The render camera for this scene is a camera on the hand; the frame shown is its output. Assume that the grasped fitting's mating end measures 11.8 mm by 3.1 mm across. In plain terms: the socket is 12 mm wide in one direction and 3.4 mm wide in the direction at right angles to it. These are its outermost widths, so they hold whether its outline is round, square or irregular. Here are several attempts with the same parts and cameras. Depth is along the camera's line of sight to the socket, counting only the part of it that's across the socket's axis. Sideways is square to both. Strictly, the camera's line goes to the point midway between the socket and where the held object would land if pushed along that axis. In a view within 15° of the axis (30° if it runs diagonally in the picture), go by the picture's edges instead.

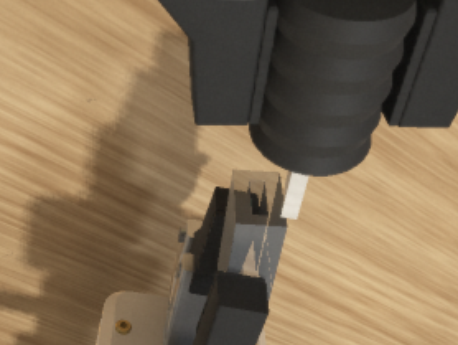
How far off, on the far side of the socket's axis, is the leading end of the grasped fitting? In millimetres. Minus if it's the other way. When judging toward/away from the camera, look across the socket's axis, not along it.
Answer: -4.3
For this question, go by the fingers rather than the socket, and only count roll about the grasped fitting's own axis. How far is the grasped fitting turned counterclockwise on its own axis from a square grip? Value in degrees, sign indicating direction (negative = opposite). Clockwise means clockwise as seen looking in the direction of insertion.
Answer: -14
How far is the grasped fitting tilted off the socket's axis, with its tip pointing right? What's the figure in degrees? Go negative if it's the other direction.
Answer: -1
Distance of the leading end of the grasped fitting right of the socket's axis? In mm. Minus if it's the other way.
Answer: 6.5
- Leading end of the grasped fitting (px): x=290, y=201
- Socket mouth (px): x=258, y=196
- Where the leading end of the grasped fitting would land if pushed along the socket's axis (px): x=287, y=214
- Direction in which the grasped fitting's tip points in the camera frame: [-0.03, 0.68, 0.73]

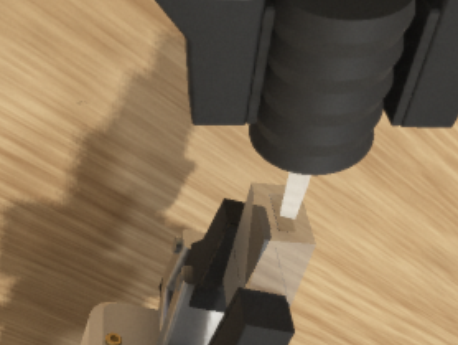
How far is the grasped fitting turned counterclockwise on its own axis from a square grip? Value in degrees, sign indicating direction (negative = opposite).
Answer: -23
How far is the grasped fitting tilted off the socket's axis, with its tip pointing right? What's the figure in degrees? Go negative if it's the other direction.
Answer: 5
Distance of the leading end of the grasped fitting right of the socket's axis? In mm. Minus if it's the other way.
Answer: 1.5
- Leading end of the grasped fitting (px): x=293, y=201
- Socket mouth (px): x=282, y=211
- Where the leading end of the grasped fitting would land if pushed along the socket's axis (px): x=289, y=212
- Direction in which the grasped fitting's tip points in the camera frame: [-0.01, 0.68, 0.73]

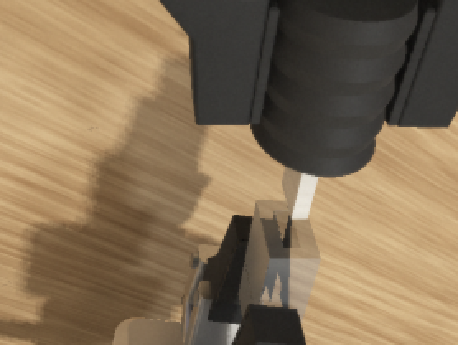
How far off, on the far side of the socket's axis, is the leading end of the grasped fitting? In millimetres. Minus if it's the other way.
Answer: 0.0
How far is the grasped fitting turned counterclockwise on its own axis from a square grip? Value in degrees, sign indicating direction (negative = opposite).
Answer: 0
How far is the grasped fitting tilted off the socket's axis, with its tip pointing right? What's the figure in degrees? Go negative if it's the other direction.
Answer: 0
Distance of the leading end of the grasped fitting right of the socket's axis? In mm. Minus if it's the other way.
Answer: 0.0
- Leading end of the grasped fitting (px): x=293, y=201
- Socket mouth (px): x=287, y=228
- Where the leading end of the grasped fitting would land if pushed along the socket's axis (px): x=287, y=228
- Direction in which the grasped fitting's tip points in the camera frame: [-0.01, 0.68, 0.73]

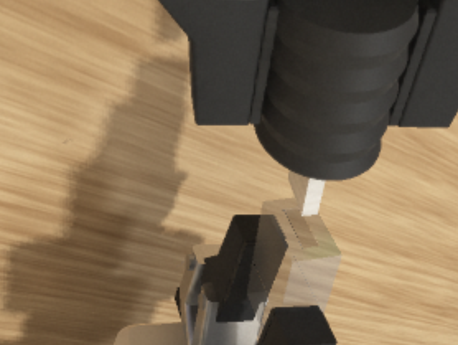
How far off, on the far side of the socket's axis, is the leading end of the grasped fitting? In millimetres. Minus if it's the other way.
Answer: 2.3
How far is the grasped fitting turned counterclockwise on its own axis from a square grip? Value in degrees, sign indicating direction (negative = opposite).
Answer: 4
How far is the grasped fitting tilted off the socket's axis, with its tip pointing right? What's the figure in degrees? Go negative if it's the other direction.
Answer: 1
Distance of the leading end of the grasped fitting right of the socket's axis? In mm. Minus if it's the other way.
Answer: -1.2
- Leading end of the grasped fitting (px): x=302, y=196
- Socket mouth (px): x=300, y=227
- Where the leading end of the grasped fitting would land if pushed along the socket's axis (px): x=296, y=219
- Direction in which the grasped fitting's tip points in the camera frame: [0.05, 0.63, 0.78]

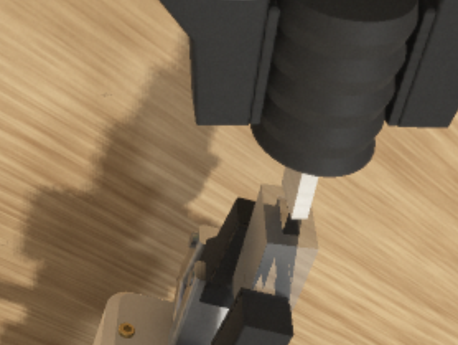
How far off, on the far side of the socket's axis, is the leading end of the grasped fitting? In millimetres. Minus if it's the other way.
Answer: -0.1
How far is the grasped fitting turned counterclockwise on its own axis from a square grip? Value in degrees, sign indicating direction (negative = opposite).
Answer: 0
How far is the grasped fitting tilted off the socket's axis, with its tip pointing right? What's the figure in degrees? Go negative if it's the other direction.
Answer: 5
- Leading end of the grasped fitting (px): x=293, y=201
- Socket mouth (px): x=288, y=215
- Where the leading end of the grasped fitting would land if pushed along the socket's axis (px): x=288, y=215
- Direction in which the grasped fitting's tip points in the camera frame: [-0.01, 0.68, 0.73]

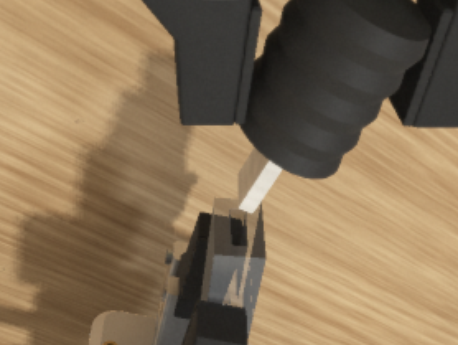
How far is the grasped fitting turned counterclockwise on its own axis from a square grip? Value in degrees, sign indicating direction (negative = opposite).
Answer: -7
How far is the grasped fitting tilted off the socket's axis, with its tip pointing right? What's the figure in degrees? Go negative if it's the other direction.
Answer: -20
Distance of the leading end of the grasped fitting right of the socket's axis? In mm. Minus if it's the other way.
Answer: 0.0
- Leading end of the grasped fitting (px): x=244, y=193
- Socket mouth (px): x=238, y=226
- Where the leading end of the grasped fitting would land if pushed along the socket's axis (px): x=238, y=226
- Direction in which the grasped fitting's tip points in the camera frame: [-0.36, 0.62, 0.70]
